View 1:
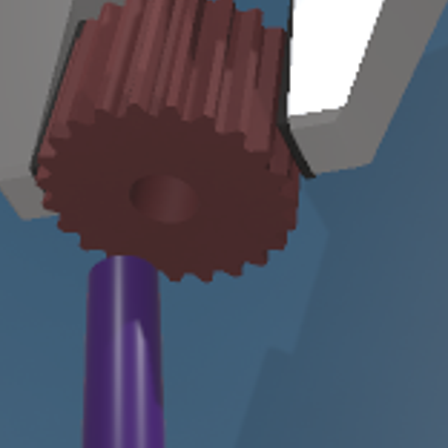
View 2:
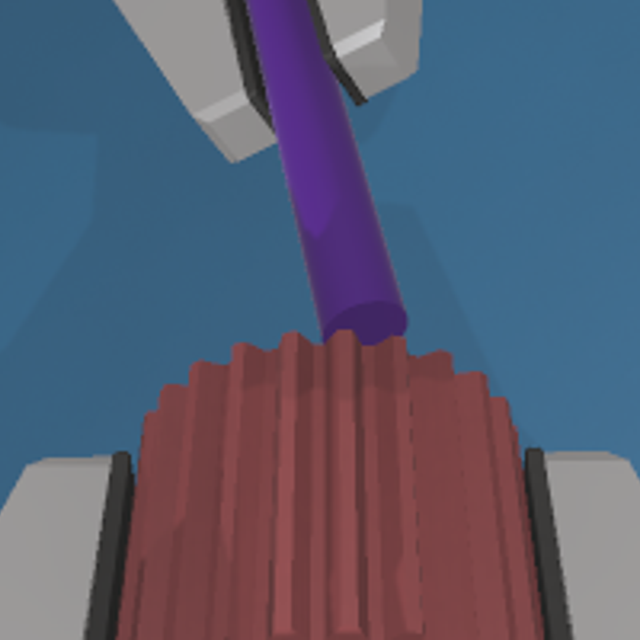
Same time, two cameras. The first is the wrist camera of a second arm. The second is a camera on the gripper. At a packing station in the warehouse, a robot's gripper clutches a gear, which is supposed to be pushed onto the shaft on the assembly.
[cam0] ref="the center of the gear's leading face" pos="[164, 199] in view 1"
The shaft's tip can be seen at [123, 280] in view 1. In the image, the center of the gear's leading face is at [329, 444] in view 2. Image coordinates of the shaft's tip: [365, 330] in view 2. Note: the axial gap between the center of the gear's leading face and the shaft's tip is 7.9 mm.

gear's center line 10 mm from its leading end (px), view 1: [179, 122]
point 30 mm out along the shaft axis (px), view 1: [123, 66]
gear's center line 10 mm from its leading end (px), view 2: [329, 606]
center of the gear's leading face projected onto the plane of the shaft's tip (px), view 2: [307, 340]
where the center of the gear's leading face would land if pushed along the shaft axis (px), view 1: [166, 265]

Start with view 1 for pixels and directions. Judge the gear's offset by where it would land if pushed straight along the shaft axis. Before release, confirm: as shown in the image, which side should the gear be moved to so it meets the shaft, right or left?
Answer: Left

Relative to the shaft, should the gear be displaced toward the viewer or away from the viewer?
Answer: Away from the viewer

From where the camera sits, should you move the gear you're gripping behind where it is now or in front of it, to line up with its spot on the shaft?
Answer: Behind

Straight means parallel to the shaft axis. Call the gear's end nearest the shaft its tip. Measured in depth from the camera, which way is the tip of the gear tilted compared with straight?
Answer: Away from the camera

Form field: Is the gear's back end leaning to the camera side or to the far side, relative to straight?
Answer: The back end leans 4° to the camera side.

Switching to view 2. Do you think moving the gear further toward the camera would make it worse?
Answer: Yes

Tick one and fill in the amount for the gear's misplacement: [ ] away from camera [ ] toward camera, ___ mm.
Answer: Toward camera, 0.8 mm
